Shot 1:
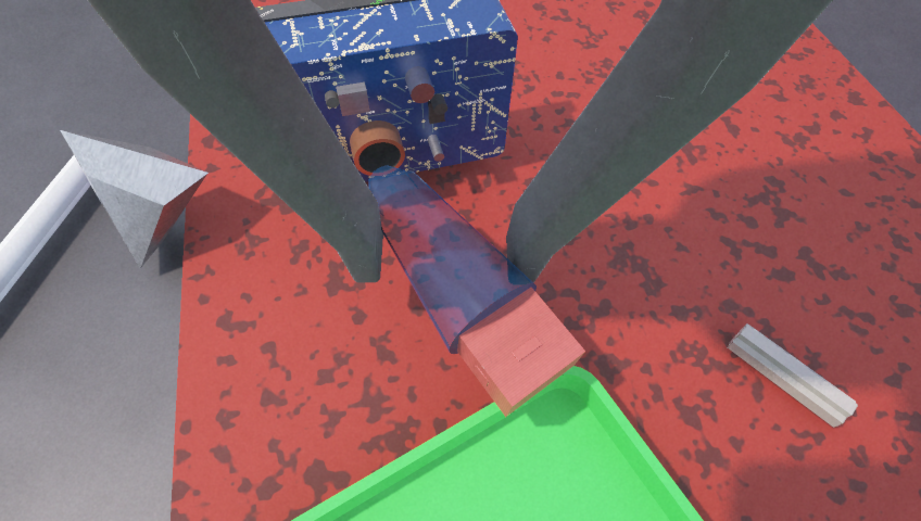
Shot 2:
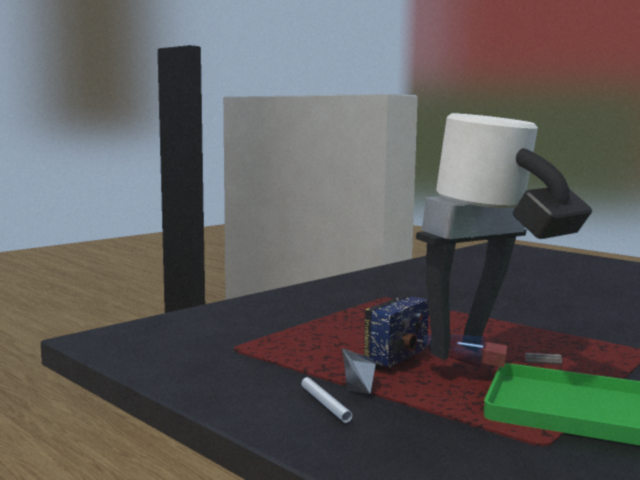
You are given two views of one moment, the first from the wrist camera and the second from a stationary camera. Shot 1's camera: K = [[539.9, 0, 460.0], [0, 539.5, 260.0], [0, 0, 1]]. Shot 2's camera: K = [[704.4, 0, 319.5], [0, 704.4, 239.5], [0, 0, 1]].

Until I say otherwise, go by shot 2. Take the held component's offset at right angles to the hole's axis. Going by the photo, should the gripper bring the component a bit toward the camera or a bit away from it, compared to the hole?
A bit away from the camera, 3 mm.

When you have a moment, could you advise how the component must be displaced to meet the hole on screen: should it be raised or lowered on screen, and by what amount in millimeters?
Lowered, 4 mm

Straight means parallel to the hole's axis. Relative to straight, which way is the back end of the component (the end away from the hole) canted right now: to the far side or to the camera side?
Far side

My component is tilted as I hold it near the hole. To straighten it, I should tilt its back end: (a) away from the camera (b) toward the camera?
b
